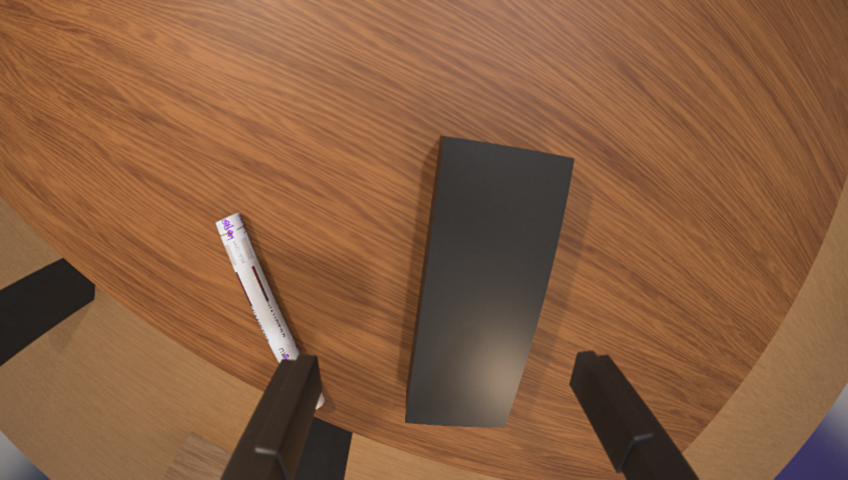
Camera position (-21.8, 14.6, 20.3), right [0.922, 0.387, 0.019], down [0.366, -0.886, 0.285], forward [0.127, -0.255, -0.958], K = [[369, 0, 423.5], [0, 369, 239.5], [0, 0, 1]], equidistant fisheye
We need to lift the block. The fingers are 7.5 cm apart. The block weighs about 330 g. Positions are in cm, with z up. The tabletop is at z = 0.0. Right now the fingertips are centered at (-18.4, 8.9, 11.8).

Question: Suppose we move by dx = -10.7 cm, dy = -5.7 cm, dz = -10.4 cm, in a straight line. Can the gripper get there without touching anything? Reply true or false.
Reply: true

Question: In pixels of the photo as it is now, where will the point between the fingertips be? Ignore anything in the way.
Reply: (232, 274)

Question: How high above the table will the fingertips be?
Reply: 1.4 cm
